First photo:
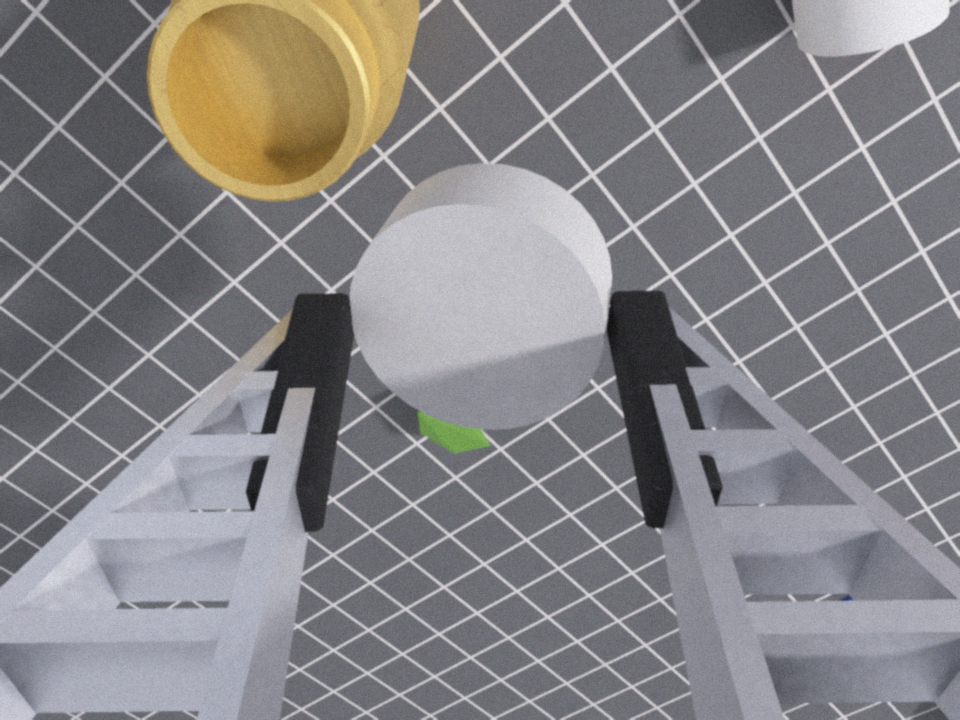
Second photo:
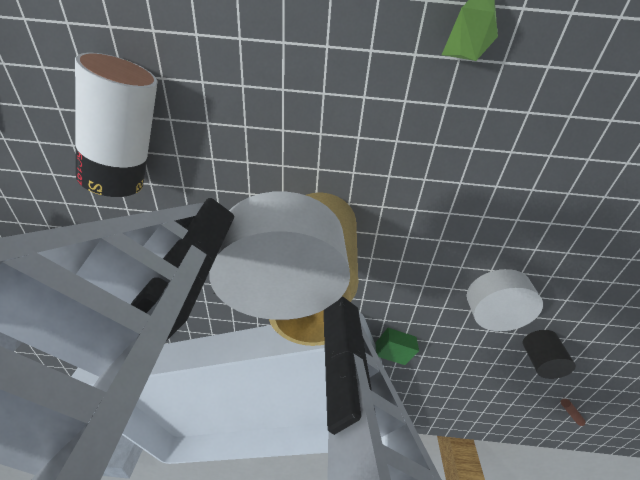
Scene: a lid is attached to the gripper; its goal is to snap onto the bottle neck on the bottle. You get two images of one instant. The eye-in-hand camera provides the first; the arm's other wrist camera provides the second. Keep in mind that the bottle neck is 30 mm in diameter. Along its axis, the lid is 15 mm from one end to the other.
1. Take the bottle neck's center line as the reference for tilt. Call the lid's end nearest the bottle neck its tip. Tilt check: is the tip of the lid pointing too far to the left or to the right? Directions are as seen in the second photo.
left
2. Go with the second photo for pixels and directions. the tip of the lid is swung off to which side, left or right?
left
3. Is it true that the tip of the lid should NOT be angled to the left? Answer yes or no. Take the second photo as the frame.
yes
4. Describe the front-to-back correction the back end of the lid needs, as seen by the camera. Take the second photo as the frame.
Leaning toward the camera
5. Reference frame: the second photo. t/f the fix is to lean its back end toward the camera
true
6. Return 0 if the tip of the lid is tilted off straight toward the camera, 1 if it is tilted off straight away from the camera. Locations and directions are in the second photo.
0
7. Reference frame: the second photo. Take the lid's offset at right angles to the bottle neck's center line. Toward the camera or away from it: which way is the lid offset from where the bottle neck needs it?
Toward
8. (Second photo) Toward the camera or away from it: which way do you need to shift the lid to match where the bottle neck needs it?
Away
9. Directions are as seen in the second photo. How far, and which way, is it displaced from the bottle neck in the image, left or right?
13 mm left
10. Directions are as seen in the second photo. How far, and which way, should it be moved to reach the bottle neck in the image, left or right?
13 mm right
